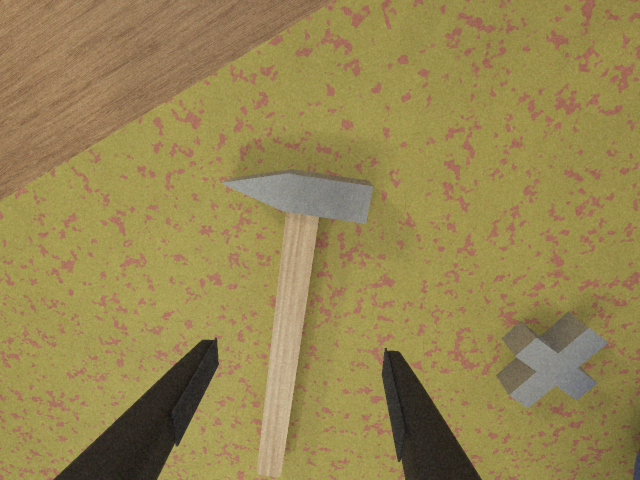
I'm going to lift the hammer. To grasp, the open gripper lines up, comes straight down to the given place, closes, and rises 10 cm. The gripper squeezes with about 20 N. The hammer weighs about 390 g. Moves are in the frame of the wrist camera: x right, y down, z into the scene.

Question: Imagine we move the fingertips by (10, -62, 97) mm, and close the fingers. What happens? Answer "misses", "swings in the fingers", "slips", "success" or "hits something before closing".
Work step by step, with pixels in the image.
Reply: Open fingertips: (275, 216) and (371, 221)
Their height above the table: 5 mm
Way in: clear.
The fingers overlap it by 19 mm from their tips.
Width at the pads: 53 mm
Once gripped, the pads press on it about 5° from head-on.
Weight: about 390 g
Center of mass: (306, 220), 13 mm horizontally from the middle of where it's gripped
The pads can hold that.
Answer: success

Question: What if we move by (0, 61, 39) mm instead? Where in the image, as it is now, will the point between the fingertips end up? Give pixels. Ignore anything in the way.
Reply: (304, 446)

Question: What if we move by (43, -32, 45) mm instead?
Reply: (385, 268)
